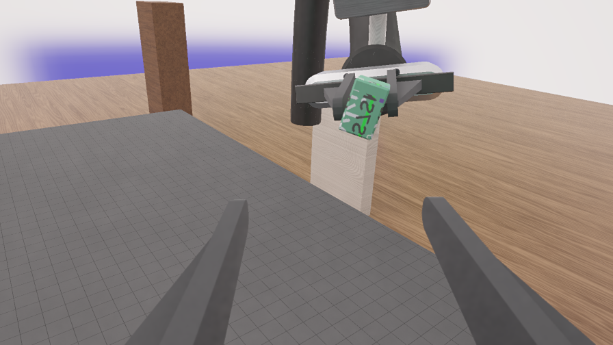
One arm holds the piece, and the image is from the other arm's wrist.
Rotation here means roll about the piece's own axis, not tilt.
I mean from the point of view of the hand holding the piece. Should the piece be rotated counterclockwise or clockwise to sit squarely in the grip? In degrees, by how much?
Clockwise, 23°
